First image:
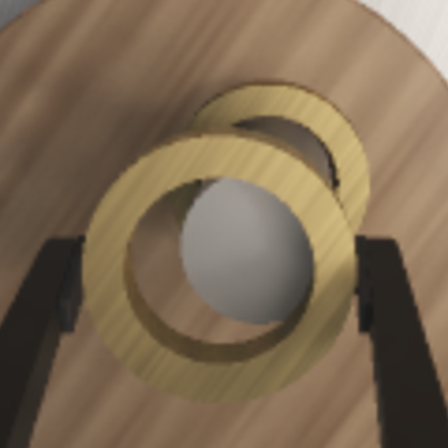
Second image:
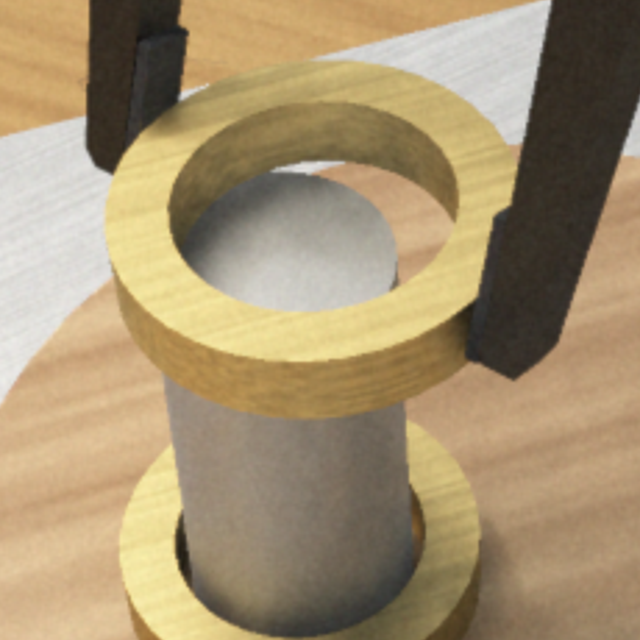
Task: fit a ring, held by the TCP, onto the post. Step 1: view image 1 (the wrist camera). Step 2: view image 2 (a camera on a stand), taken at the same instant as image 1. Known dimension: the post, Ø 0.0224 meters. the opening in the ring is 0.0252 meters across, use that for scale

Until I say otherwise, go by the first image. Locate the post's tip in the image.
(260, 247)
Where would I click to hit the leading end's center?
(223, 255)
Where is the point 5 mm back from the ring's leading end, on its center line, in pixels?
(220, 265)
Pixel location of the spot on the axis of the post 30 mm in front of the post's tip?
(250, 321)
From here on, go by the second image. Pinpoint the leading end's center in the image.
(320, 262)
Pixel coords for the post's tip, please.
(272, 260)
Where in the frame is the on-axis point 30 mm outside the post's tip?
(246, 10)
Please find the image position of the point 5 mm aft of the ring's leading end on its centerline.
(315, 223)
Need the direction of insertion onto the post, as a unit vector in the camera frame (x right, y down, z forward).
[0.01, 0.70, 0.72]
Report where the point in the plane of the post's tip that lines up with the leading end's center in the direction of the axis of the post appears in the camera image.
(321, 280)
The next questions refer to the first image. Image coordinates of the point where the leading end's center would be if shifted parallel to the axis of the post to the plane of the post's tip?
(224, 250)
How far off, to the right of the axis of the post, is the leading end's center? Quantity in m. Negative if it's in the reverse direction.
-0.005
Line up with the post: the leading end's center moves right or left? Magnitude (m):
Right, 0.005 m
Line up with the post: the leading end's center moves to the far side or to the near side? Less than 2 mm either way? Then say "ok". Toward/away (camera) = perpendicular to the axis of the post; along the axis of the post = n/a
ok
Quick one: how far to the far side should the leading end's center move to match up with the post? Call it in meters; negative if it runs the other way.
-0.001
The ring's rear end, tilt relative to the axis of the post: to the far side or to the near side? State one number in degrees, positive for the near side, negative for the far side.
1
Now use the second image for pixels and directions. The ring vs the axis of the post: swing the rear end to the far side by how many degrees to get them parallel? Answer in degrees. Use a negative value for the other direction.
0
